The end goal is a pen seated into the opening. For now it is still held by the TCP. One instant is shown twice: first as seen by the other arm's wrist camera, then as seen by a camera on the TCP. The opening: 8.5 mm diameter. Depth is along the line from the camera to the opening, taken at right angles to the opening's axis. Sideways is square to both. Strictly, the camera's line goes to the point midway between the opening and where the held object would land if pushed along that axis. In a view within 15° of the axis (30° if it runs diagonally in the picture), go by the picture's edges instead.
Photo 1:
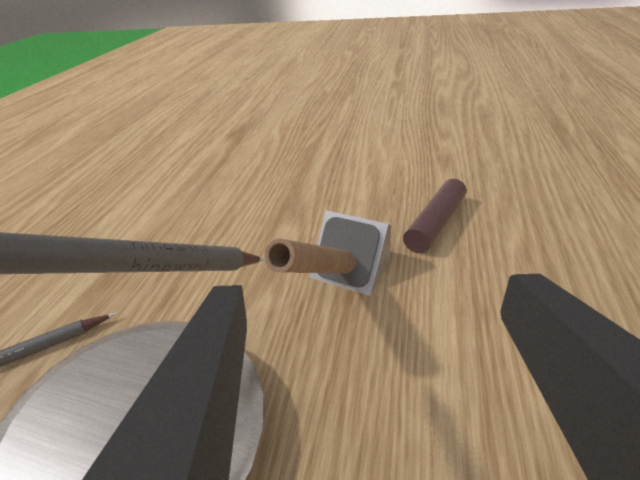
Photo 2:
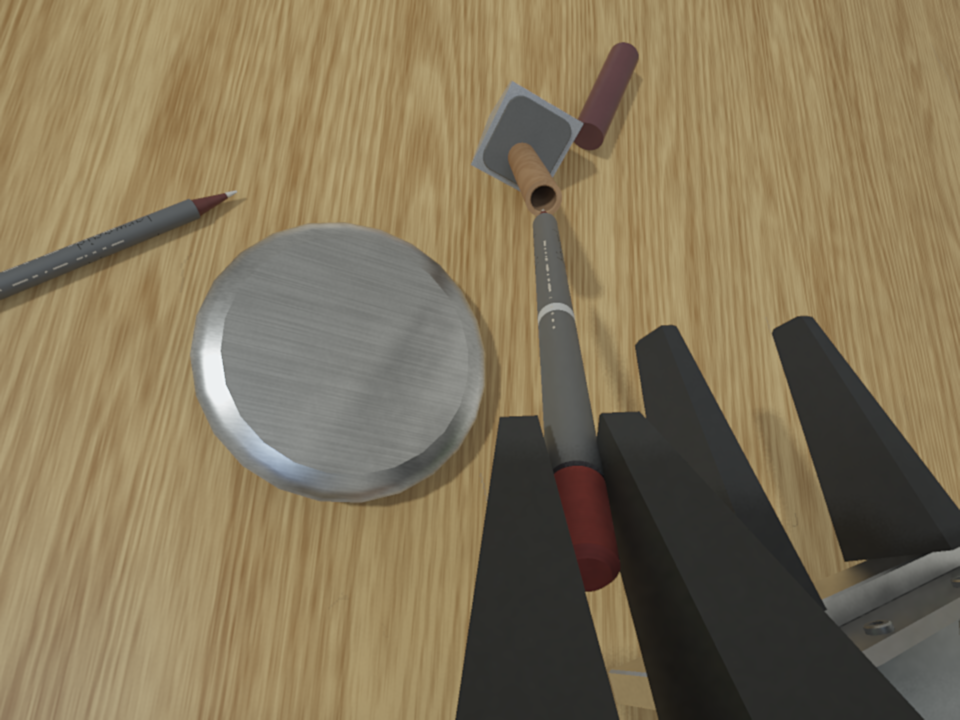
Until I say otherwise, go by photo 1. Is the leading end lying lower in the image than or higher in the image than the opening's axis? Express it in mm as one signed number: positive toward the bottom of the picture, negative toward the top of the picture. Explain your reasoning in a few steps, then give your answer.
Leading end at (265, 259), opening at (279, 255)
Gap along the axis ≈ 8.3 mm
Pushed straight in, it lands at (276, 260)
Its miss has a component of 5.1 px toward the bottom of the picture
Scale that way ≈ 2.85 px/mm
Offset = 5.1 / 2.85 = 1.8 mm
Final answer: +1.8
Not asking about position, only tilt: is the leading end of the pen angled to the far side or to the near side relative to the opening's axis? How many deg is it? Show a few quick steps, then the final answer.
Leading end at (265, 259)
50 mm back along its center line: (133, 256)
If it were straight, that would be at (149, 251)
The difference has a component of 16.3 px to the far side
At about 3.38 px/mm, that's 16.3 / 3.38 = 4.8 mm
Its back end leans asin(4.8 / 50) = 6° that way, so its leading end points to the near side
Final answer: Near side, 6°
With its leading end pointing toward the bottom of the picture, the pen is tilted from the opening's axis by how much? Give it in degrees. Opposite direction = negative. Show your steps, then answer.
Leading end at (265, 259)
50 mm back along its center line: (133, 256)
If it were straight, that would be at (149, 251)
The difference has a component of 6.5 px toward the bottom of the picture
At about 4.52 px/mm, that's 6.5 / 4.52 = 1.4 mm
Its back end leans asin(1.4 / 50) = 2° that way, so its leading end points toward the top of the picture
Final answer: -2
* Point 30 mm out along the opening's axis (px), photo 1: (228, 250)
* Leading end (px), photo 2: (543, 210)
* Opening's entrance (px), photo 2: (543, 198)
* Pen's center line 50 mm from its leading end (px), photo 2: (549, 267)
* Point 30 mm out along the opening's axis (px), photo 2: (558, 226)
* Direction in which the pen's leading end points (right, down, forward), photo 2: [0.06, -0.50, 0.87]
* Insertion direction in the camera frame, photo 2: [-0.04, -0.50, 0.87]
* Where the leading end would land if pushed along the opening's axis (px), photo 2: (539, 203)
